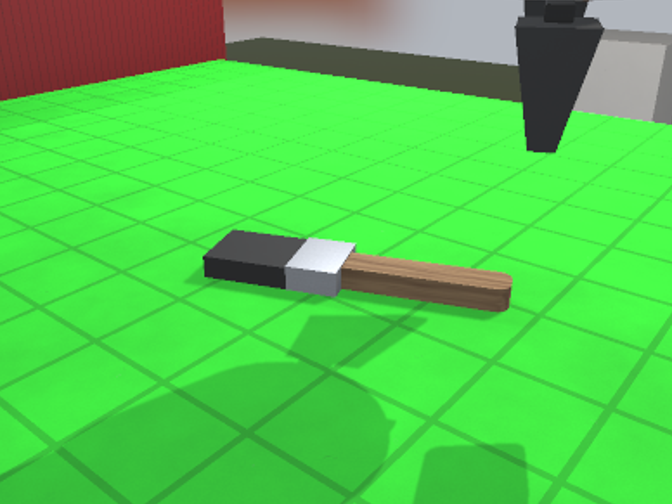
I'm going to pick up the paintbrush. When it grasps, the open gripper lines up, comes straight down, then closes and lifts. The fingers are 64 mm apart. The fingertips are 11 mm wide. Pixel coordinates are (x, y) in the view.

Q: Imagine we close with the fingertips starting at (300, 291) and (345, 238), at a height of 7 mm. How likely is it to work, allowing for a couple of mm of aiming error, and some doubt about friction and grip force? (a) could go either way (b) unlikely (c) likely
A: c
